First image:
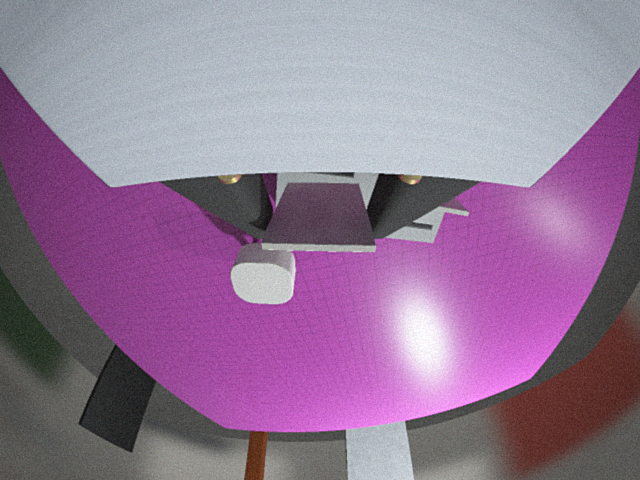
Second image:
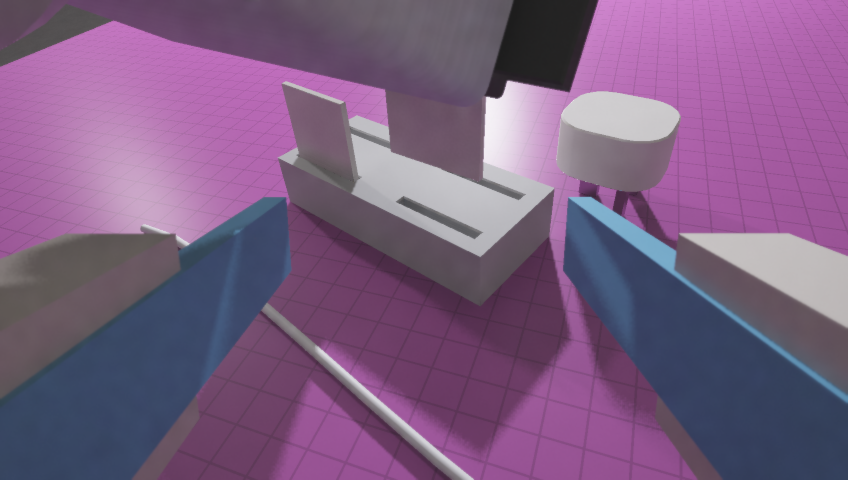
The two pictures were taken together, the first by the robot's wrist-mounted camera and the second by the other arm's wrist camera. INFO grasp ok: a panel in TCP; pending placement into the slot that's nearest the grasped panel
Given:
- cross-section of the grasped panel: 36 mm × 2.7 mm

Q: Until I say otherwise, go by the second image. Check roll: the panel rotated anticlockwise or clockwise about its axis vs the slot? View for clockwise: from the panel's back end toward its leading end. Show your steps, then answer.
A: Across its leading end, its midline runs from (393, 150) to (480, 180)
Matched to the slot, that would run from (396, 148) to (477, 183)
So it's rolled about 7° anticlockwise
Final answer: anticlockwise
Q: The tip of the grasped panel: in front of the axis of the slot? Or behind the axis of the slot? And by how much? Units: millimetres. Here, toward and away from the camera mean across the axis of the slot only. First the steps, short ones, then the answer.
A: The second image: leading end at (435, 164), slot at (437, 216)
The first image: leading end at (323, 185), slot at (322, 170)
Let g be the gap along the axis, d the offset away from the second image's camera, and s the offset to the right in the second image
s ≈ 0.4 mm
In the second image it looks 17.9 mm out along the axis: 0.79 g + 0.61 d = 17.9
In the first image it looks 7.5 mm out along the axis: 0.29 g + 0.8 d + 0.52 s = 7.5
Solving: g = 21.7 mm, d = 1.3 mm
Final answer: behind, 1.3 mm
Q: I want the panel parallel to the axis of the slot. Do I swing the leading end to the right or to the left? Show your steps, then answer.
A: Leading end at (435, 164)
20 mm back along its center line: (433, 112)
If it were straight, that would be at (431, 111)
The difference has a component of 1.7 px to the right
At about 3.12 px/mm, that's 1.7 / 3.12 = 0.5 mm
Its back end leans asin(0.5 / 20) = 1° that way, so its leading end points to the left
Final answer: right
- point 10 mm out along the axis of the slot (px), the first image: (322, 175)
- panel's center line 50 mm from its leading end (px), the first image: (318, 237)
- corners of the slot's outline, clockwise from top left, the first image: (290, 163), (353, 171), (352, 177), (290, 169)
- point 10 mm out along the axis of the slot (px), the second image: (435, 194)
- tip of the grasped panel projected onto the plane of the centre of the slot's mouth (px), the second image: (438, 214)
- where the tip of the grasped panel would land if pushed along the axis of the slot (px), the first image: (322, 172)
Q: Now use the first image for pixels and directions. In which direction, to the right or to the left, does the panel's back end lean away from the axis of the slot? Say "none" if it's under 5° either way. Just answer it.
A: none
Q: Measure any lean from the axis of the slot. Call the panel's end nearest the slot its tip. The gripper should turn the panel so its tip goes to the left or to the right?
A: So the tip goes to the left.
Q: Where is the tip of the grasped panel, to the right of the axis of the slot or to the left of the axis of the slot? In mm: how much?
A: right, 0.3 mm
